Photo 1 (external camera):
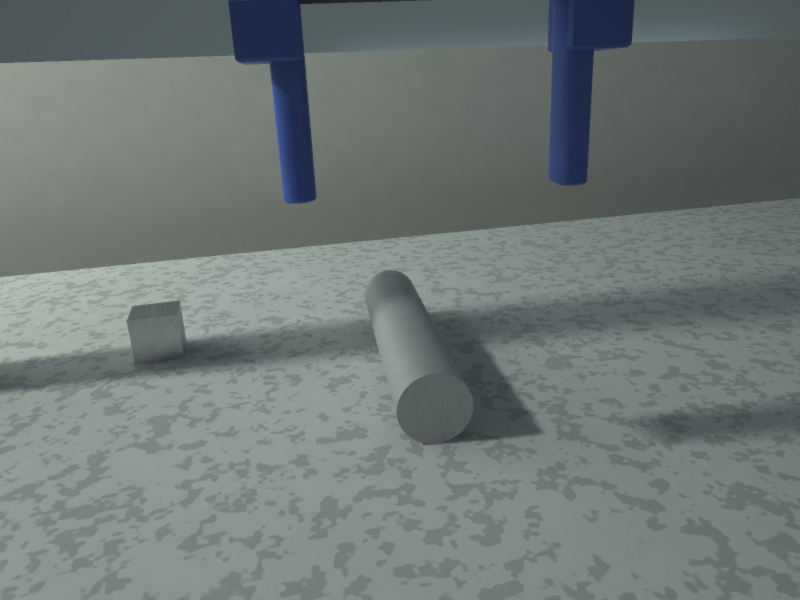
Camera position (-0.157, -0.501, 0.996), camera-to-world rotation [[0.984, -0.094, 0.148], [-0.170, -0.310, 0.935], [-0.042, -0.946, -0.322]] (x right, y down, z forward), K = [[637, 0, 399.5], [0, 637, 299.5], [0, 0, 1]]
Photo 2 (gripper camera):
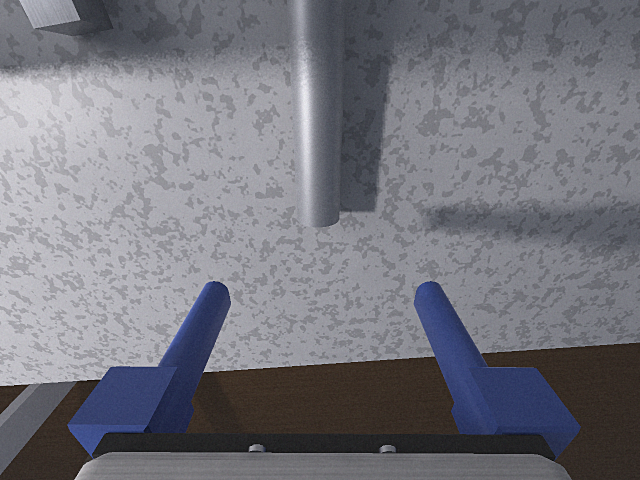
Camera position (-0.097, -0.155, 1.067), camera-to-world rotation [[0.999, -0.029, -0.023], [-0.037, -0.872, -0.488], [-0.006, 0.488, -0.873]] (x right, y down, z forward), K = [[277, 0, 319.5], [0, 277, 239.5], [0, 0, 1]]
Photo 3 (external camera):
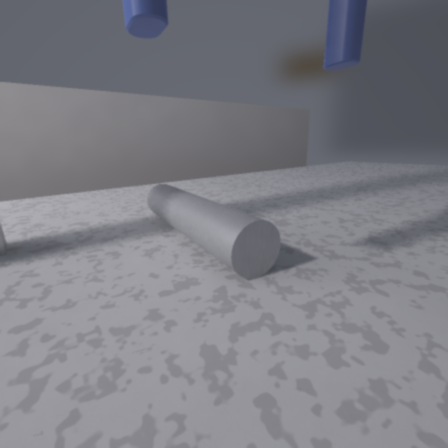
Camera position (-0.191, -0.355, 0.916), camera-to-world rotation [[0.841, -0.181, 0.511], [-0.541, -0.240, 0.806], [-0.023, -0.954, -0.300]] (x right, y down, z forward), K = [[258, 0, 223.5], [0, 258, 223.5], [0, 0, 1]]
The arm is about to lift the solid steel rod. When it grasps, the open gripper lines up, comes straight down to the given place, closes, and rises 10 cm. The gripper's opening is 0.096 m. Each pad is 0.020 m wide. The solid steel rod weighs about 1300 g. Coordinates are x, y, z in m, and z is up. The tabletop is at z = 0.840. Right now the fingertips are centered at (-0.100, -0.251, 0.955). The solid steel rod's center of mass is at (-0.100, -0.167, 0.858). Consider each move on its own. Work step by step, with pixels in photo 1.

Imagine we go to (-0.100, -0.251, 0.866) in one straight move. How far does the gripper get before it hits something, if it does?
Path of the gripper's tip: (437, 190) to (441, 390)
Height above the table: 0.115 m to 0.026 m
Nothing is in the way.
Answer: All the way

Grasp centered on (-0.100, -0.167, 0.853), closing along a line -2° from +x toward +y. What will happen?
Open fingertips: (324, 354) and (489, 339)
Their height above the table: 0.013 m
Way in: clear.
The fingers overlap it by 0.022 m from their tips.
Width at the pads: 0.034 m
Once gripped, the pads press on it head-on.
Weight: about 1300 g
Center of mass: (407, 339), 0.000 m horizontally from the middle of where it's gripped
The pads can hold that.
Answer: It's held firmly, and lifts cleanly.
